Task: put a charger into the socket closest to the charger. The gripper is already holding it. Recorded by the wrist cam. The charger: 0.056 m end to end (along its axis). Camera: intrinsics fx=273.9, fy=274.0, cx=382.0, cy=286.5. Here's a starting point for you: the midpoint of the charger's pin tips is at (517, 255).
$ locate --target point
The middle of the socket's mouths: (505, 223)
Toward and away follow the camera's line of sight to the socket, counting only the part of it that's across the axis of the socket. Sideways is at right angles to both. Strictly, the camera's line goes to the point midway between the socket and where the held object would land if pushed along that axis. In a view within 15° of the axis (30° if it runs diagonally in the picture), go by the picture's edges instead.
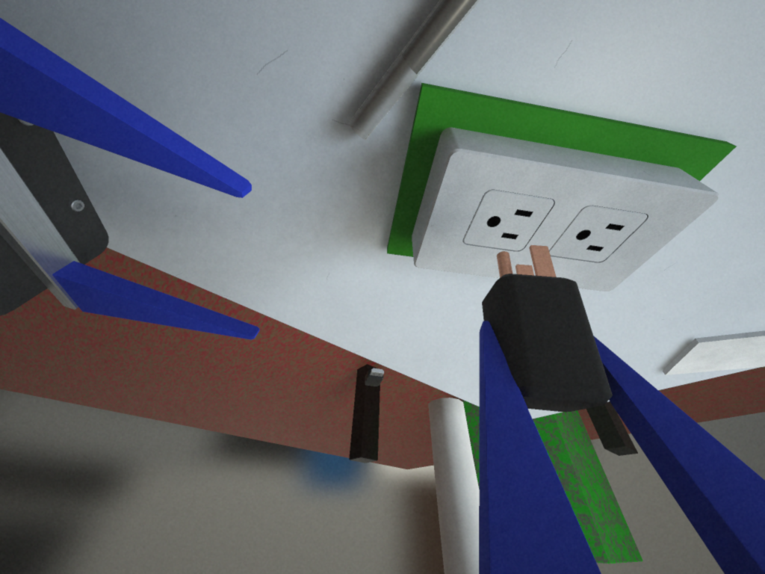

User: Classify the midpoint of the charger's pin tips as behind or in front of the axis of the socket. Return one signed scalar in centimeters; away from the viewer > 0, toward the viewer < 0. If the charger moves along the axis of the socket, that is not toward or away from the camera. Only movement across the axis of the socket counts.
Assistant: -0.1

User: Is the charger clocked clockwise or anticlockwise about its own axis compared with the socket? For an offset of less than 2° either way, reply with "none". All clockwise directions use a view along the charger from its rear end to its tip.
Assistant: Anticlockwise

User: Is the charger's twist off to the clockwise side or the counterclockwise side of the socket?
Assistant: counterclockwise

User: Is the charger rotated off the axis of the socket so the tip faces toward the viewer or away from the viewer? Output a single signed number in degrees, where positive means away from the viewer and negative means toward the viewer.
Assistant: -7

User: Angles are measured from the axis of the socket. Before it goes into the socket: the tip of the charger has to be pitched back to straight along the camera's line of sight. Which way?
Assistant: Away from the lens

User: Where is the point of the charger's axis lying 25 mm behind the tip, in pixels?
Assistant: (528, 310)

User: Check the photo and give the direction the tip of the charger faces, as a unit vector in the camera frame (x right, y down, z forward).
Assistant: [0.09, -0.86, 0.51]

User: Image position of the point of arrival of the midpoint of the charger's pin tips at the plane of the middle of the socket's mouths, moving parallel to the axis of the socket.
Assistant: (502, 222)

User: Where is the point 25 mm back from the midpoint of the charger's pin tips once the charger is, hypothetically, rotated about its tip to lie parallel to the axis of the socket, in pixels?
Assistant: (539, 303)

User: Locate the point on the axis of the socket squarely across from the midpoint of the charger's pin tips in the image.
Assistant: (521, 256)
